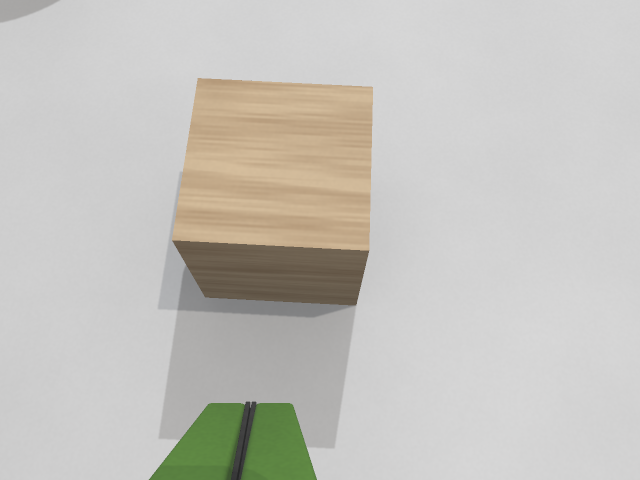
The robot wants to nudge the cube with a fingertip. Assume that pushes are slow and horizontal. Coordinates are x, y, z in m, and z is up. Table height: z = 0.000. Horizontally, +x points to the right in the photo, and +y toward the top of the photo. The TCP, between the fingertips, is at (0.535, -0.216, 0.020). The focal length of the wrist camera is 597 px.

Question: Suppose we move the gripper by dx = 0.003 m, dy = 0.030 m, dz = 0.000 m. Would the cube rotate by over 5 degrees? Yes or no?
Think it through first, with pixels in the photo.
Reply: The push goes from (251, 414) to (274, 240).
In the photo, it goes mostly up.
The center of mass is at (282, 200). Projected to the push's height, it's at (281, 189).
The push's line passes through the center of mass.
Pushing up, through the center of mass, slides it with almost no turn.
Answer: No

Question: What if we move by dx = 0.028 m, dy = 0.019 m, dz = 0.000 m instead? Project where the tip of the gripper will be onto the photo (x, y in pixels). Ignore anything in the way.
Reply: (419, 298)

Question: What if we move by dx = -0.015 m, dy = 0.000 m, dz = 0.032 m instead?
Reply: (88, 383)
